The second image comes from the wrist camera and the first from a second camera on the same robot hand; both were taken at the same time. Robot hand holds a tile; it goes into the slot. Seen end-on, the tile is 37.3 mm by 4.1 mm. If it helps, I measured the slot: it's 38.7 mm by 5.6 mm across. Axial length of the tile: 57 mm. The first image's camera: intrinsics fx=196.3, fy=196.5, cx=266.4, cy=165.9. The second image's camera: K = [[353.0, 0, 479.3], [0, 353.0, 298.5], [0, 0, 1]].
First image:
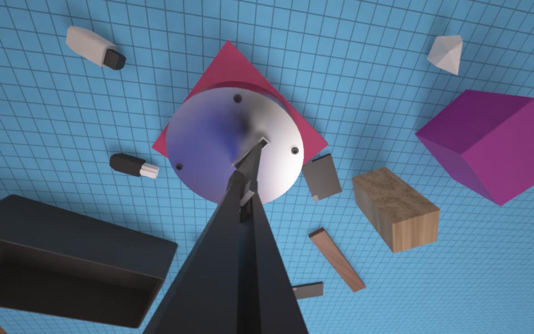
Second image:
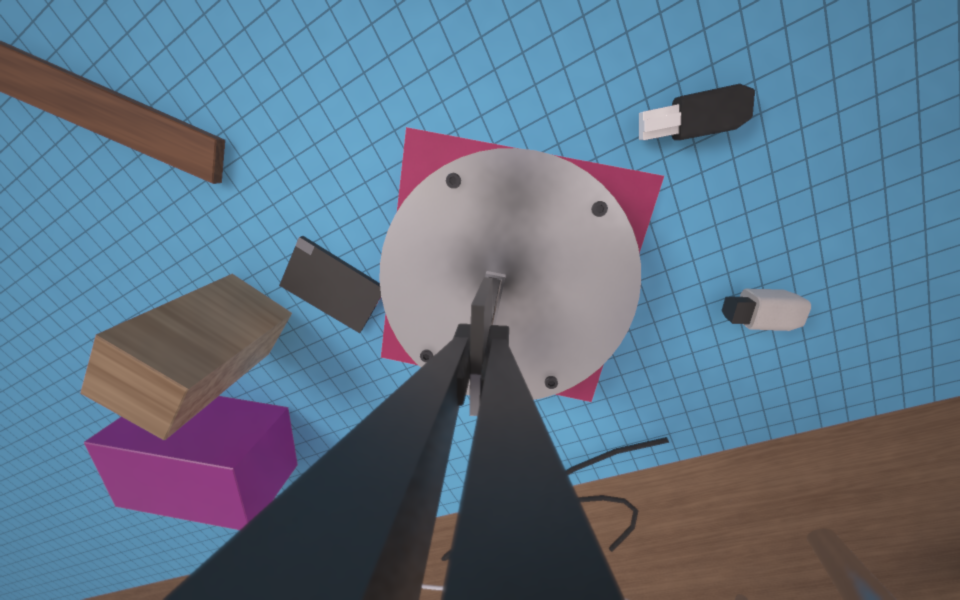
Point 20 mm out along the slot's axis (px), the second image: (483, 332)
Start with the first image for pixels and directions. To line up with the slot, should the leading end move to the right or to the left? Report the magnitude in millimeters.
0.9 mm right
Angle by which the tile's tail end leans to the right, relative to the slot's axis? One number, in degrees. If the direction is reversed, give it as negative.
-2
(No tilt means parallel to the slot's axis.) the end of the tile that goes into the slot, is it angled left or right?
right
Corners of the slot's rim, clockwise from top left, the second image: (488, 278), (500, 280), (485, 354), (474, 352)
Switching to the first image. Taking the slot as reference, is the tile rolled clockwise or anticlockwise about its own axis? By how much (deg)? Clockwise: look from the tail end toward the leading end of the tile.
10° anticlockwise
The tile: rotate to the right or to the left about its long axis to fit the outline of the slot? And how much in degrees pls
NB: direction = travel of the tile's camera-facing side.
10° right
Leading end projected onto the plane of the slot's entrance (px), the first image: (249, 156)
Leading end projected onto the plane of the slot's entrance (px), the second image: (487, 314)
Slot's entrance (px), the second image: (486, 317)
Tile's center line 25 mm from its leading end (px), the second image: (483, 332)
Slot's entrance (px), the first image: (250, 155)
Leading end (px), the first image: (249, 158)
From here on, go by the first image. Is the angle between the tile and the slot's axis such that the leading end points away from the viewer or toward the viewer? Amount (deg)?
4° toward
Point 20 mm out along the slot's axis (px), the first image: (248, 168)
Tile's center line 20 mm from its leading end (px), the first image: (245, 172)
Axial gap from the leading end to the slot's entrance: 2.9 mm
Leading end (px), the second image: (487, 316)
